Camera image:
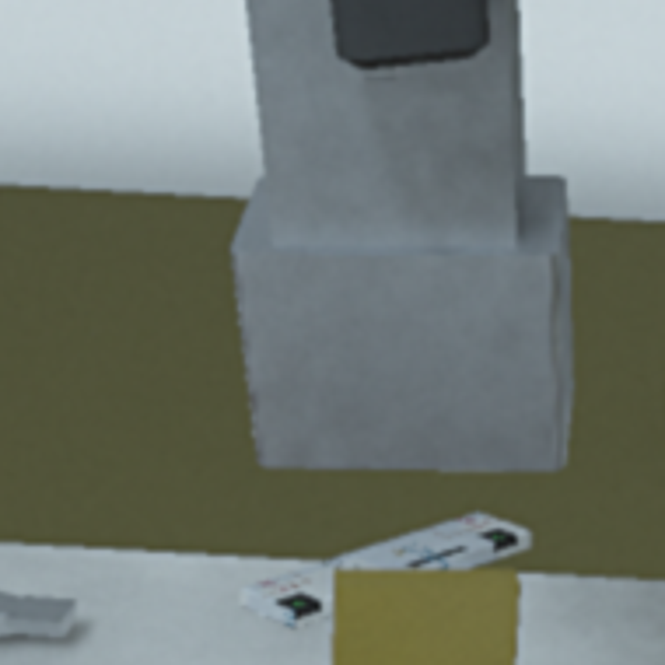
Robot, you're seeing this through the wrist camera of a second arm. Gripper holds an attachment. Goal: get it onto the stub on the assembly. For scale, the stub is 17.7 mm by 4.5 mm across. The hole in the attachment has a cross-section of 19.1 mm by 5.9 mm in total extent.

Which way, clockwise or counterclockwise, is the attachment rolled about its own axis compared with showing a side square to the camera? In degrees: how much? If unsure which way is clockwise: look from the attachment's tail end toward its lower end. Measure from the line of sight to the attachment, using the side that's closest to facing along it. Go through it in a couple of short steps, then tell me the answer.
Across its lower end, its midline runs from [270, 424] to [569, 427]
Square to the camera, that would run from [267, 437] to [569, 414]
So it's rolled about 9° clockwise
Answer: 9° clockwise
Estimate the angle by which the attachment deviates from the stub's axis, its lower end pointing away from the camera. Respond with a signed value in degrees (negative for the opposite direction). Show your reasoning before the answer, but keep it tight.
If it were straight, the attachment would be seen about 73° from end-on
It's seen about 57° from end-on
Its tail end leans 73 - 57 = 16° closer to the camera, so its lower end points farther from the camera
Answer: 16
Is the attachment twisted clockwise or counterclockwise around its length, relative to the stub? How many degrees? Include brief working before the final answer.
Across its lower end, its midline runs from [270, 424] to [569, 427]
Matched to the stub, that would run from [268, 443] to [567, 409]
So it's rolled about 13° clockwise
Answer: 13° clockwise
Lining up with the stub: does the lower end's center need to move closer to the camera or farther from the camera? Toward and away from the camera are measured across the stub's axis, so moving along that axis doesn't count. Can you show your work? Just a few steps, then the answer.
Lower end at [418, 426], stub at [427, 576]
Gap along the axis ≈ 16.4 mm
Pushed straight on, it lands at [412, 592]
Its miss has a component of 16.4 px closer to the camera
Scale that way ≈ 3.82 px/mm
Offset = 16.4 / 3.82 = 4.3 mm
Answer: Farther
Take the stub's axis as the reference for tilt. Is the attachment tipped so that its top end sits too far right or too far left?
left
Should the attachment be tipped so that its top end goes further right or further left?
right
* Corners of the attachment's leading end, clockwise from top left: [283, 382], [574, 385], [564, 473], [256, 469]
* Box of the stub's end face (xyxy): [333, 567, 521, 586]
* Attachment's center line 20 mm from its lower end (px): [404, 233]
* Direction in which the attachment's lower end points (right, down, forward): [0.04, 0.83, 0.56]
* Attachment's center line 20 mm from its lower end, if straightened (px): [427, 211]
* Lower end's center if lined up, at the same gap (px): [434, 413]
